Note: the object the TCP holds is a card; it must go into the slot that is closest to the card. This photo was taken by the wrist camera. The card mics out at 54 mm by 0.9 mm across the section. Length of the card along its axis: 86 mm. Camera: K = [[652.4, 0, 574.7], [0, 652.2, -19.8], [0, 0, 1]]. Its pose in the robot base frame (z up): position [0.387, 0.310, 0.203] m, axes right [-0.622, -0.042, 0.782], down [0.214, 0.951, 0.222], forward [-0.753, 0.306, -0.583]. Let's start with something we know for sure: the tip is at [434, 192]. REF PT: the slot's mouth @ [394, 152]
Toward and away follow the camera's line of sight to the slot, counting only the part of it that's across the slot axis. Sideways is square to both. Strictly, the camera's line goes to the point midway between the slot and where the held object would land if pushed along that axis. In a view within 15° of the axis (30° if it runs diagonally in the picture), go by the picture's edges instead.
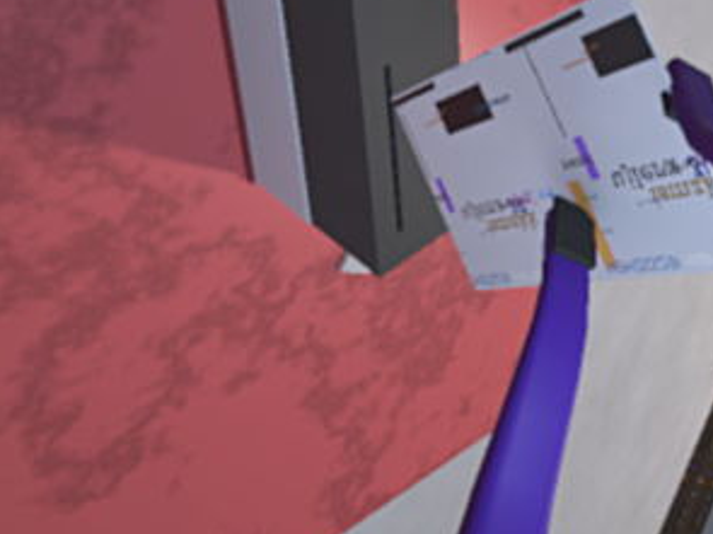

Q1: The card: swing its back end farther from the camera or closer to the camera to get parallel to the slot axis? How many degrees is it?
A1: farther, 28 degrees

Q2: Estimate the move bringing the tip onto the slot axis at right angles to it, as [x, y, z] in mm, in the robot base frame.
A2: [-4.5, -0.1, 0.0]

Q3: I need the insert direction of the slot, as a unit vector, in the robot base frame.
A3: [0.00, 0.00, -1.00]

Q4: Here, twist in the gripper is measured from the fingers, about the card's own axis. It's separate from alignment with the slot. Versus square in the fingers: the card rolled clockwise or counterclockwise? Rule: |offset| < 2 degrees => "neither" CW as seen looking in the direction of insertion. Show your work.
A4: Across its tip, its midline runs from [394, 102] to [474, 284]
Square in the fingers, that would run from [437, 96] to [430, 301]
So it's rolled about 30° counterclockwise
Answer: counterclockwise

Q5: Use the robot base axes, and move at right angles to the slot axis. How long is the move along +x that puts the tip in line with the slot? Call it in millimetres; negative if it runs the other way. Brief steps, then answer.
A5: Move down in the image ≈ -3.4 mm, along [0.74, 0.67, 0.00]
Move farther from the camera ≈ 3.0 mm, along [-0.67, 0.74, 0.00]
x: -3.4 × 0.74 + 3.0 × -0.67 = -4.5 mm
Answer: -4.5

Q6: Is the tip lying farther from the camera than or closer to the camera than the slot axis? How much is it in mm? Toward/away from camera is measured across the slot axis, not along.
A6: closer, 3.0 mm

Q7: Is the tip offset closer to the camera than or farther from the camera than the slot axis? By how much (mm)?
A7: closer, 3.0 mm

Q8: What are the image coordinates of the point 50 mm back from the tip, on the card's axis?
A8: [557, 158]

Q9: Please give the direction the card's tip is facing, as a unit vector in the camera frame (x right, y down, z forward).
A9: [-0.66, 0.36, 0.66]

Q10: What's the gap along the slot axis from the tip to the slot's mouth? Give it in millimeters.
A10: 22.9 mm

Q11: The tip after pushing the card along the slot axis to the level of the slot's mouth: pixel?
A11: [381, 159]

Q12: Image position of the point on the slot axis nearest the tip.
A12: [447, 184]
